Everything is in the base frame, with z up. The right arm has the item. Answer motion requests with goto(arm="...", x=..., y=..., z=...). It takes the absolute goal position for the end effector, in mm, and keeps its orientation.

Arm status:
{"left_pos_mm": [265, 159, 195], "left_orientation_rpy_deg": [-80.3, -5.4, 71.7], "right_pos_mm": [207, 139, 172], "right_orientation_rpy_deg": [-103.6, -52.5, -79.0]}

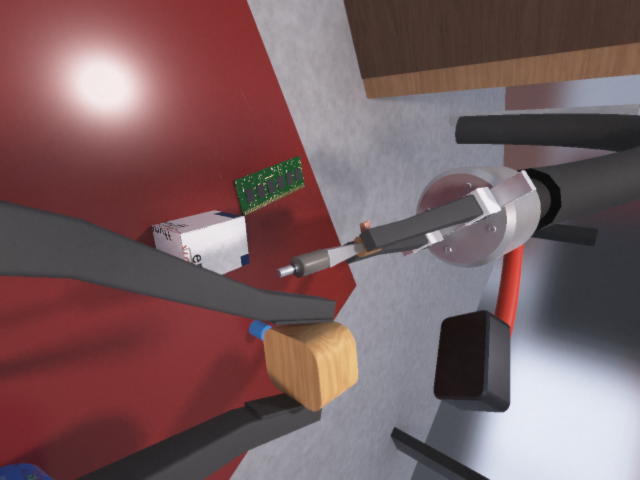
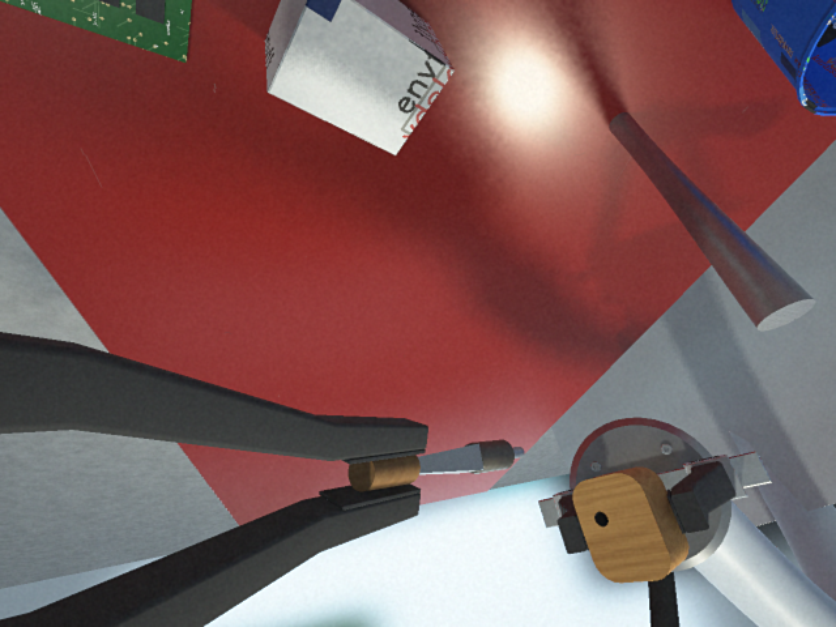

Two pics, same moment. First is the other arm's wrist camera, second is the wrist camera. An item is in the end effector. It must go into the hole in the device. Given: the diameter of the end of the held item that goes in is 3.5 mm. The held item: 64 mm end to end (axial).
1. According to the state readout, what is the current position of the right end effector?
[207, 139, 172]
